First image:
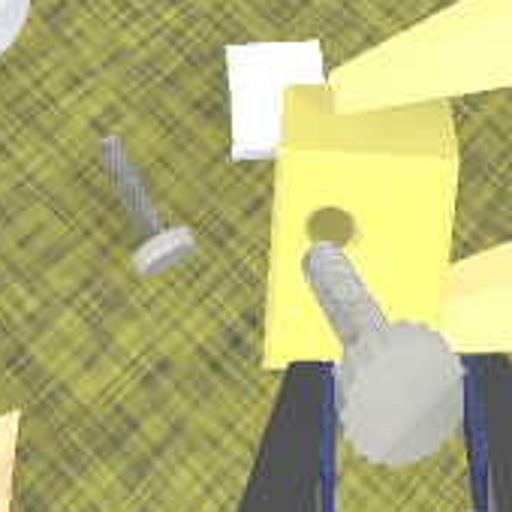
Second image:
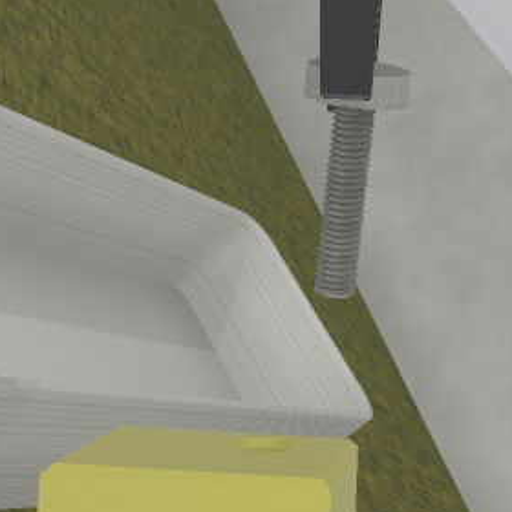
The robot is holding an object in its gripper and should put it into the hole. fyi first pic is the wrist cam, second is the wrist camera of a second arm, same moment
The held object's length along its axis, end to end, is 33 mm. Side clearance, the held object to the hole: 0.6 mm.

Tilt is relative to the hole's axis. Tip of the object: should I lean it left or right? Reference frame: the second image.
Right.
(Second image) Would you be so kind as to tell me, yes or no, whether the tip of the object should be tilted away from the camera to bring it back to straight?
No
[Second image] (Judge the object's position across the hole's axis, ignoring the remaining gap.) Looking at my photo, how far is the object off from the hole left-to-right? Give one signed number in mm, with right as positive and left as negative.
+9 mm
